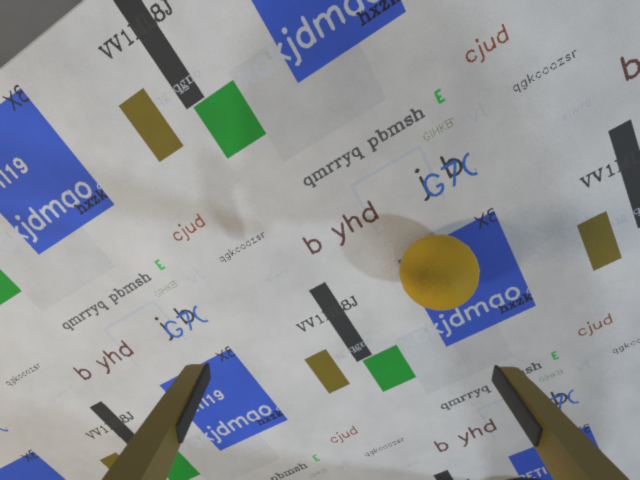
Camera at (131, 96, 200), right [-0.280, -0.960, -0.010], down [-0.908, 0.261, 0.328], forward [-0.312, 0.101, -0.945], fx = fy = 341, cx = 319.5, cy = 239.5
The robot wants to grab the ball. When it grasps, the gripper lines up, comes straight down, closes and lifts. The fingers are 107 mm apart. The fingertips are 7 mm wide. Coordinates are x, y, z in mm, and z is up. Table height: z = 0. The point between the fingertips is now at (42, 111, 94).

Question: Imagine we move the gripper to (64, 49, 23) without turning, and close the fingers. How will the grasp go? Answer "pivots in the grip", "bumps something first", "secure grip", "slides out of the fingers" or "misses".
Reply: misses

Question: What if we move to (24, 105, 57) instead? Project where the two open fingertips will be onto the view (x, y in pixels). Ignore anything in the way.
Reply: (258, 344) and (474, 346)

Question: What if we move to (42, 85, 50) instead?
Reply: (285, 298) and (503, 299)

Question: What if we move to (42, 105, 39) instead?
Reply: (253, 296) and (454, 297)

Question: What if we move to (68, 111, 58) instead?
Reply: (213, 271) and (448, 272)
